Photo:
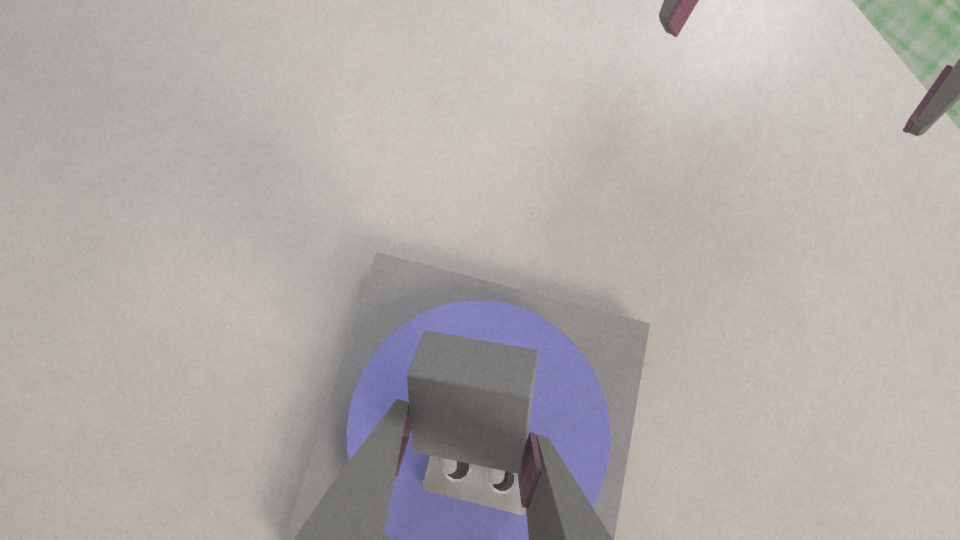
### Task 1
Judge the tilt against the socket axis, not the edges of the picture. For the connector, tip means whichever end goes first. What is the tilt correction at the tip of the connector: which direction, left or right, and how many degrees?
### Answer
Left, 2.5°
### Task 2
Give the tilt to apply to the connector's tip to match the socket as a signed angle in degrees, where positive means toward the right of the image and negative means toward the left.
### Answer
-2.5°
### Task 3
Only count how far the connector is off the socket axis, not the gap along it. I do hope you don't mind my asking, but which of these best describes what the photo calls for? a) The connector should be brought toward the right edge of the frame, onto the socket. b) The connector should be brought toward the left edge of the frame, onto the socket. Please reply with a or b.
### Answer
a
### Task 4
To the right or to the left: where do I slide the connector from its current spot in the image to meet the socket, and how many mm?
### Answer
To the right, 3 mm
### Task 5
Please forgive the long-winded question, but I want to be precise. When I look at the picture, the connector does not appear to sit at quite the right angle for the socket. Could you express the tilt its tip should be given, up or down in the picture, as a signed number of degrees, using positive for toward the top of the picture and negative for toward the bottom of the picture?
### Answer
+32.6°
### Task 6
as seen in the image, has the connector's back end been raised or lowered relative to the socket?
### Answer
it's been raised.
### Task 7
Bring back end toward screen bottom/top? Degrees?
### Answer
Toward screen bottom, 32.6°
